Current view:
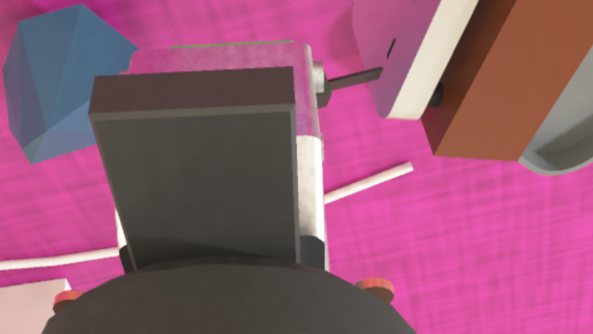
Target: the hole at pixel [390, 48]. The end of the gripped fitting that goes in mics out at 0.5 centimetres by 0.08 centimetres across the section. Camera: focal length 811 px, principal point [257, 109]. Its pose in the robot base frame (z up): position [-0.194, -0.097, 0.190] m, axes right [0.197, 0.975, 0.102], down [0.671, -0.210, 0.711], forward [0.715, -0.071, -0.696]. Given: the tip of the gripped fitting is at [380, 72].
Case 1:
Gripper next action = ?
Swing the gripped fitting's back end 18.1 degrees toward the top of the picture, pivoting on its leading end. Twist it 23.2 degrees anticlockwise, as seen from its back end. Move the gripped fitting 4.6 mm toward the top of the picture and 4.3 mm further from the camera. Then push it straight in.

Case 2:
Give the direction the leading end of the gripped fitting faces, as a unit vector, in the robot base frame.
[0.14, 0.97, -0.18]

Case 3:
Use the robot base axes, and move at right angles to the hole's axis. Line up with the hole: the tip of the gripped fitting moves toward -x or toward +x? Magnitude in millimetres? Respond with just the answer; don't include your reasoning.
0.7 mm -x

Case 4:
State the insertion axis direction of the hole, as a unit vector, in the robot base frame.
[0.40, 0.92, 0.00]

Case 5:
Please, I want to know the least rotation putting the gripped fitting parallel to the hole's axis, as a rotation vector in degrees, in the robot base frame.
[10, -4, -15]

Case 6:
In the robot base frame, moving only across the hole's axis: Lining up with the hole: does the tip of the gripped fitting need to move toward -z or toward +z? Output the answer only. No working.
-z

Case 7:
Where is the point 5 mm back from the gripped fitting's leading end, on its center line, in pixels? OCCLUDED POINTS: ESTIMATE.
[354, 78]

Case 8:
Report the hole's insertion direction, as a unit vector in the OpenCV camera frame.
[0.97, 0.07, 0.22]

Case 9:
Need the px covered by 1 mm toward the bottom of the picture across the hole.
5.3

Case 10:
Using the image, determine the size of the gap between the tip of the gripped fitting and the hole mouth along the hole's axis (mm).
3.2

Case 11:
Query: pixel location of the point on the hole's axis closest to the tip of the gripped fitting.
[374, 46]

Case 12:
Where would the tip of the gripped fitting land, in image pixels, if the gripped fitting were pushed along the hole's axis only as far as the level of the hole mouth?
[397, 73]

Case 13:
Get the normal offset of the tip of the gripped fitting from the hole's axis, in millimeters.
6.3
